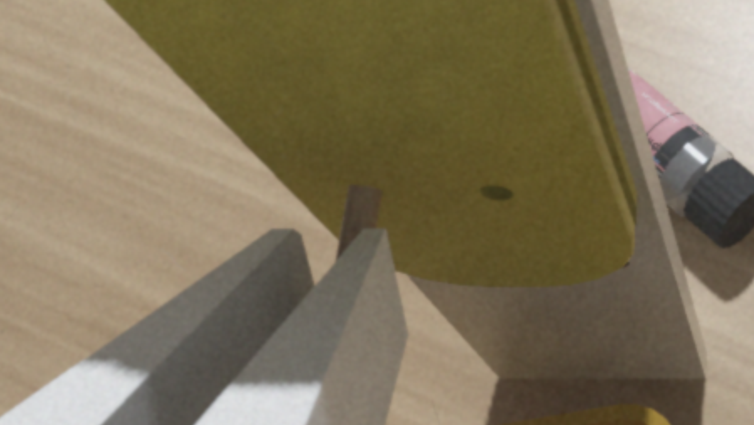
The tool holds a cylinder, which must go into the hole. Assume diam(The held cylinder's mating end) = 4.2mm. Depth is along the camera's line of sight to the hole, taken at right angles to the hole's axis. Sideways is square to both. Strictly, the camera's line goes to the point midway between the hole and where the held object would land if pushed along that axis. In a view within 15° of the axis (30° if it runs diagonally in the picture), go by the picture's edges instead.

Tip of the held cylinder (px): (365, 188)
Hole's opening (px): (496, 193)
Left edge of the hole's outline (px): (479, 190)
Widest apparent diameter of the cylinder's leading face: 35 px
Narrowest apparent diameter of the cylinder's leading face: 5 px
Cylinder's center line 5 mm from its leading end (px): (359, 226)
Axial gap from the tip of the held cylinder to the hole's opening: 3.5 mm
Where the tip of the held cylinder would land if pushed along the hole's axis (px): (370, 164)
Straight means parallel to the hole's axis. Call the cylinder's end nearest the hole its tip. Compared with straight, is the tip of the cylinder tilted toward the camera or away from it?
The tip is tilted 16.4° toward the camera.
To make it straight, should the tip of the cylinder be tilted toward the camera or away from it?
The tip should be tilted 16.4° away from the camera.
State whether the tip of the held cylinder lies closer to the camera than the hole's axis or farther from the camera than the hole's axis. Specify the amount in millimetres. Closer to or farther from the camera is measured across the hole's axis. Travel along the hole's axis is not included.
Closer, 2.1 mm
